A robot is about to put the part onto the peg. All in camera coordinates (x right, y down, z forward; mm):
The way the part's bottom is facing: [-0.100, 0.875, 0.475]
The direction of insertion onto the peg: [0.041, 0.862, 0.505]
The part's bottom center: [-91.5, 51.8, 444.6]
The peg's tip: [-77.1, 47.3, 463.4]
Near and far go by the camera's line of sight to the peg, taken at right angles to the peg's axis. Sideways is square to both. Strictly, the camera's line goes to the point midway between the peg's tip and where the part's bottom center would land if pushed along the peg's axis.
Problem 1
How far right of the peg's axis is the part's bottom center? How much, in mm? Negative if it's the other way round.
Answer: -18

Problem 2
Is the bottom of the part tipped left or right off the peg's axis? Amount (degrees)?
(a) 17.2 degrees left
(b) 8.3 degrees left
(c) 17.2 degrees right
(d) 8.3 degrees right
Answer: b

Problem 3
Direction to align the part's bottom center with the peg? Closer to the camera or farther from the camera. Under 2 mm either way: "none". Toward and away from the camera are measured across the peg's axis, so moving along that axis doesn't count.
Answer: farther
